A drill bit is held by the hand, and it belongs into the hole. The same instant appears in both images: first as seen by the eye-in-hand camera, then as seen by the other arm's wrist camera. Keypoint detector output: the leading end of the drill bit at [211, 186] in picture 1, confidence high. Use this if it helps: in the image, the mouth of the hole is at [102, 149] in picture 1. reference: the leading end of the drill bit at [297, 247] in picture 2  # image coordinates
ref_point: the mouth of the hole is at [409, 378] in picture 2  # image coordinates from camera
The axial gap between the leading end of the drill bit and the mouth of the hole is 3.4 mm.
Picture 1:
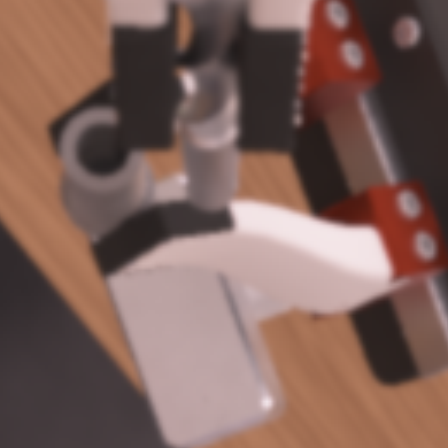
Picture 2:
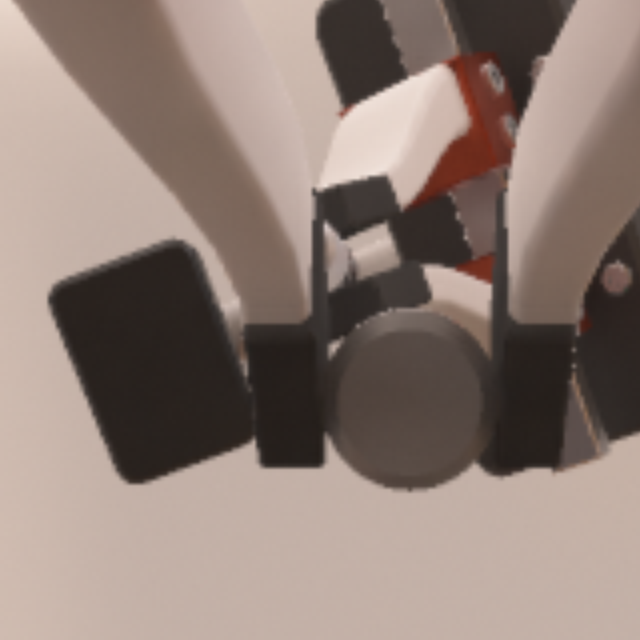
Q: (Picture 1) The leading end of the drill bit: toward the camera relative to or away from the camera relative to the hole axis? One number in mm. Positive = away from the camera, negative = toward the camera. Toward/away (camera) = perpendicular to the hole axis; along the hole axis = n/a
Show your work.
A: Leading end at [211, 186], hole at [102, 149]
Gap along the axis ≈ 3.4 mm
Pushed straight in, it lands at [210, 192]
Its miss has a component of 40.9 px toward the camera
Scale that way ≈ 6.81 px/mm
Offset = 40.9 / 6.81 = 6.0 mm
Answer: -6.0
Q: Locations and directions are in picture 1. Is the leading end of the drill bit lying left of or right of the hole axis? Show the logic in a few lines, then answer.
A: Leading end at [211, 186], hole at [102, 149]
Gap along the axis ≈ 3.4 mm
Pushed straight in, it lands at [210, 192]
Its miss has a component of 108.2 px right
Scale that way ≈ 6.94 px/mm
Offset = 108.2 / 6.94 = 15.6 mm
Answer: Right
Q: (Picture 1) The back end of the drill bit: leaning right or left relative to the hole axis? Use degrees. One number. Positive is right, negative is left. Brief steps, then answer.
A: Leading end at [211, 186]
50 mm back along its center line: [208, 70]
If it were straight, that would be at [231, 64]
The difference has a component of 23.0 px left
At about 9.43 px/mm, that's 23.0 / 9.43 = 2.4 mm
Its back end leans asin(2.4 / 50) = 3° that way, so its leading end points right
Answer: -3
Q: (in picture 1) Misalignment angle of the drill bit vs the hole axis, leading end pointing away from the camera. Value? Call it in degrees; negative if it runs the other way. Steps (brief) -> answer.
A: Leading end at [211, 186]
50 mm back along its center line: [208, 70]
If it were straight, that would be at [231, 64]
The difference has a component of 6.0 px toward the camera
At about 9.23 px/mm, that's 6.0 / 9.23 = 0.7 mm
Its back end leans asin(0.7 / 50) = 1° that way, so its leading end points away from the camera
Answer: 1
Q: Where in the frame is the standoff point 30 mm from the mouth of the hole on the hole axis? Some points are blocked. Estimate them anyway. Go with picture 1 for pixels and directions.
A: [94, 79]
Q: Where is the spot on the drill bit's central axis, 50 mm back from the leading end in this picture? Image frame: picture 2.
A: [325, 265]
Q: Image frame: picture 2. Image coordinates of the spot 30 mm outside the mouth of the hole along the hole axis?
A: [409, 357]
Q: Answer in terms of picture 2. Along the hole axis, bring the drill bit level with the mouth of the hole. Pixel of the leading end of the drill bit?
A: [295, 247]
